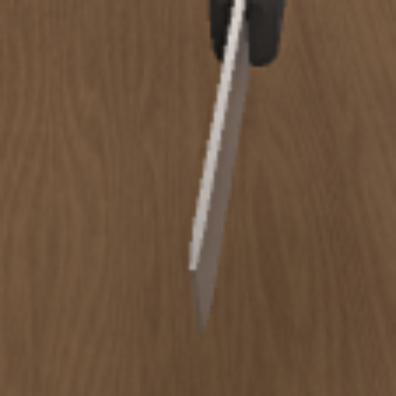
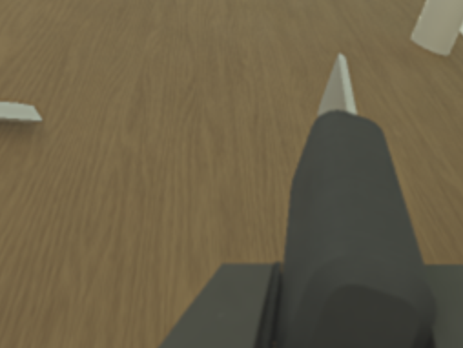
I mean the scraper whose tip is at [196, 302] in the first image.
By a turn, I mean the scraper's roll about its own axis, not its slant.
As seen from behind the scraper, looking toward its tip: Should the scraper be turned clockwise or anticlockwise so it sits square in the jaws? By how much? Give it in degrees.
20° anticlockwise
